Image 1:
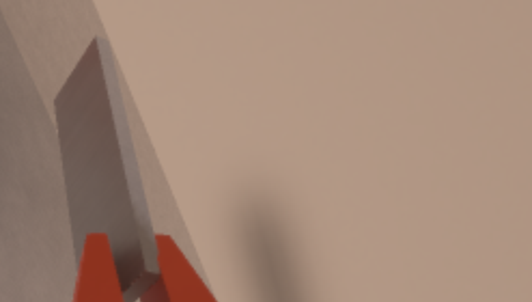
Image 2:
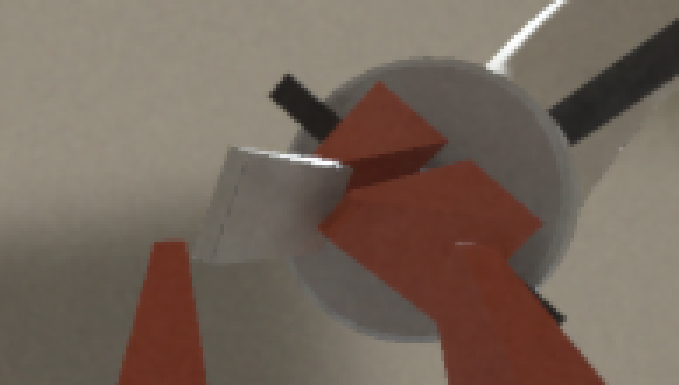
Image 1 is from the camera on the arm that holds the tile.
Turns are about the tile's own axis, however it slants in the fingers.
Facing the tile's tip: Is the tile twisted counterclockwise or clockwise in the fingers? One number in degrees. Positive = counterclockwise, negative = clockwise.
22
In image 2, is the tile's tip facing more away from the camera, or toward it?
toward
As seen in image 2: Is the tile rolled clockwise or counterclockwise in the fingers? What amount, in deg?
counterclockwise, 22°
